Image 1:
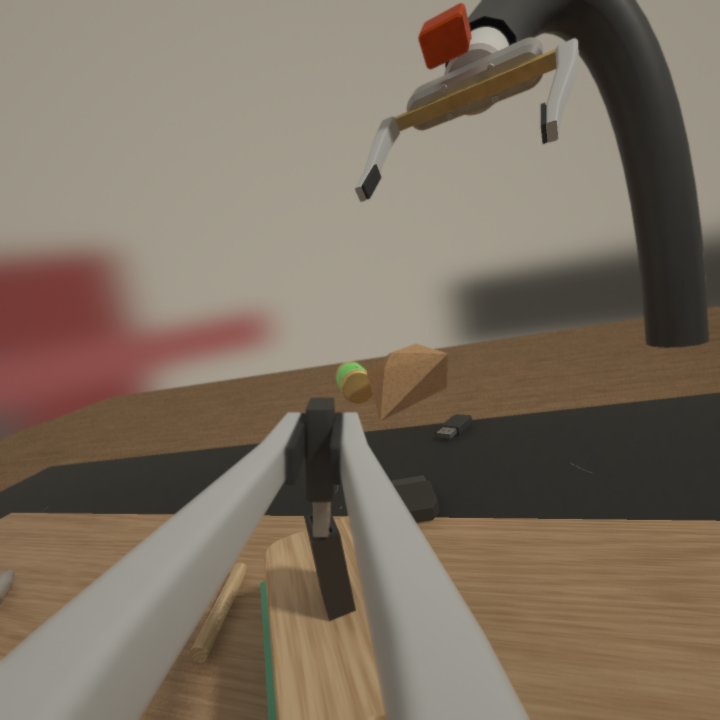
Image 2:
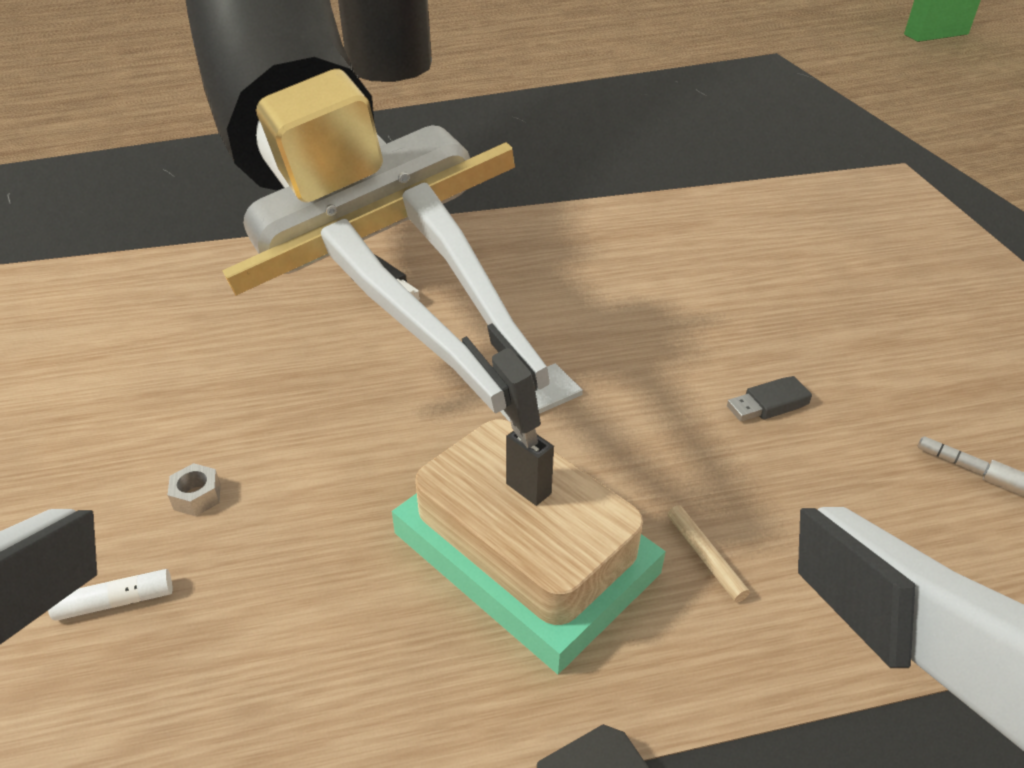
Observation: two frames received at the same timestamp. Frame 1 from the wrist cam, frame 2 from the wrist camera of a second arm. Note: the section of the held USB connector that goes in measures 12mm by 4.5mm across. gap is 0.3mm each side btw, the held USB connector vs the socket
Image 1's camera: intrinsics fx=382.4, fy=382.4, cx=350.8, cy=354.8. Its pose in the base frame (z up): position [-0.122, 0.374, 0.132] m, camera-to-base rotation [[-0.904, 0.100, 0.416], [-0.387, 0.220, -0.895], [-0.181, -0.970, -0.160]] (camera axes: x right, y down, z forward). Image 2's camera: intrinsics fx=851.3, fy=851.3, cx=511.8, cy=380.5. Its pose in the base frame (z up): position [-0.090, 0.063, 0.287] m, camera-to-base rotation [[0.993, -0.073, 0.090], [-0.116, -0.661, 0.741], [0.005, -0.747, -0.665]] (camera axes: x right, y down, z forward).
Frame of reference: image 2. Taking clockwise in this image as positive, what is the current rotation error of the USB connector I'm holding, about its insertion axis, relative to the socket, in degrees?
+16°
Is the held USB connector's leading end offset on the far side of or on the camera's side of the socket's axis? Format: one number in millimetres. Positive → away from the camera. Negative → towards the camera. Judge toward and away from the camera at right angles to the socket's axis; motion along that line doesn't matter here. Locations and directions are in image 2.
+1.7
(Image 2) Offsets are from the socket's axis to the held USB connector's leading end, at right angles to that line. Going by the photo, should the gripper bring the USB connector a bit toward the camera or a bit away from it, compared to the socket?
A bit toward the camera, 1.7 mm.
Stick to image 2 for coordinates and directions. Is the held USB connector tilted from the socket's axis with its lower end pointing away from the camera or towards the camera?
away
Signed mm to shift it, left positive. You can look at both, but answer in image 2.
-2.0 mm
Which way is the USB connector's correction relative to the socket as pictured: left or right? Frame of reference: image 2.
Right
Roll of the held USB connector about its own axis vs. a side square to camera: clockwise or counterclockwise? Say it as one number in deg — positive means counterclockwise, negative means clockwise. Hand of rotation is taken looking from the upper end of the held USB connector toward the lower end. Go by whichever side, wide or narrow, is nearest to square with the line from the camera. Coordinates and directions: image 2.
+22
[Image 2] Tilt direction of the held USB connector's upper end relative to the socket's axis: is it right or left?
left
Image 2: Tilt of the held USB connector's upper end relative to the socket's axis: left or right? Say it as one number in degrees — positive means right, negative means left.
-7
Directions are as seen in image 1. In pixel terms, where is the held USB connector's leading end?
(322, 526)
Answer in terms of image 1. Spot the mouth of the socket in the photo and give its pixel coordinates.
(320, 523)
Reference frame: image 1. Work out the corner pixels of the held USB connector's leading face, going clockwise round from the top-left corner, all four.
(316, 515), (330, 515), (328, 537), (313, 537)
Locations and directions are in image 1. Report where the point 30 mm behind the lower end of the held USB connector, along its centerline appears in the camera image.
(321, 432)
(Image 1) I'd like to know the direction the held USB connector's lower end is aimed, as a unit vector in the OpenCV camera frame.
[0.00, 0.99, 0.12]
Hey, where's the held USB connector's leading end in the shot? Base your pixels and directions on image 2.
(524, 435)
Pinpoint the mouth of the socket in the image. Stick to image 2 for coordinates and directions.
(530, 440)
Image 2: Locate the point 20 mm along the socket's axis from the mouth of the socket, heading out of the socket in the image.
(531, 401)
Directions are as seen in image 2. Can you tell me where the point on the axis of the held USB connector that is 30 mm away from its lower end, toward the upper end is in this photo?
(514, 383)
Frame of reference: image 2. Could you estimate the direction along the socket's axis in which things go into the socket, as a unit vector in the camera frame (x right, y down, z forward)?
[-0.01, 0.75, 0.67]
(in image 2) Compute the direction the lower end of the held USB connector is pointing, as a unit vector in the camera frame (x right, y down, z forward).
[0.13, 0.65, 0.75]
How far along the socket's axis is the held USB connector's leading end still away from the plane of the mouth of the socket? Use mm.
0.7 mm
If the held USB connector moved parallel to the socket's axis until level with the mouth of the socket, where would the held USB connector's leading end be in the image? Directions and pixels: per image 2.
(524, 437)
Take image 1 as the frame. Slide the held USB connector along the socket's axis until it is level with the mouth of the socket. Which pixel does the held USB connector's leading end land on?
(322, 528)
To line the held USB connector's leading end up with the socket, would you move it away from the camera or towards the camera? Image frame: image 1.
away
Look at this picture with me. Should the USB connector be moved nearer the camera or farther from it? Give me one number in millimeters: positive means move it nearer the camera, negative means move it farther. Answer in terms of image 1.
-2.6 mm
